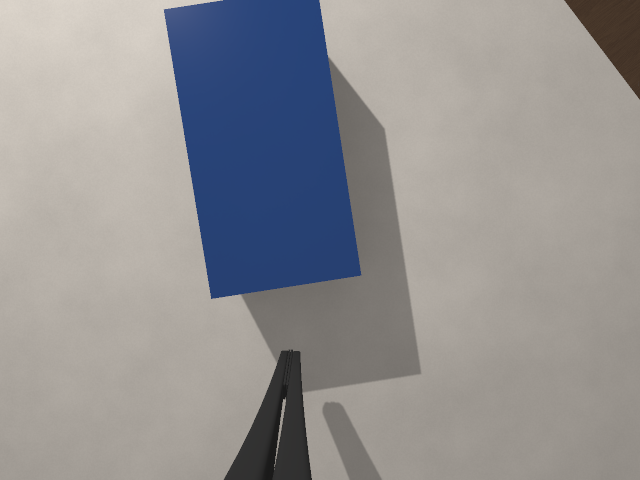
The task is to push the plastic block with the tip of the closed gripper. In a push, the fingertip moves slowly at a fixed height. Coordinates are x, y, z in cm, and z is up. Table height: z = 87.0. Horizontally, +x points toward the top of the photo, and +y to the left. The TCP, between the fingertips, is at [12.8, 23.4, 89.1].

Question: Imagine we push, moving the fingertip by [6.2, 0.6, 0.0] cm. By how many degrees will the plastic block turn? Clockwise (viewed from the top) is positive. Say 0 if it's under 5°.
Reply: 0

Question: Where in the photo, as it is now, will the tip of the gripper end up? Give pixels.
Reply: [277, 210]

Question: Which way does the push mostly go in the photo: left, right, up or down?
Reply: up

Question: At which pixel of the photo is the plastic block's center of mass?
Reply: [270, 155]

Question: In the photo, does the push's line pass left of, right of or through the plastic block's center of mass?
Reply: Through it

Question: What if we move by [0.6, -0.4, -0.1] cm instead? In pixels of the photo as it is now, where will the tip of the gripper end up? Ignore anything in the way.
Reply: [299, 340]
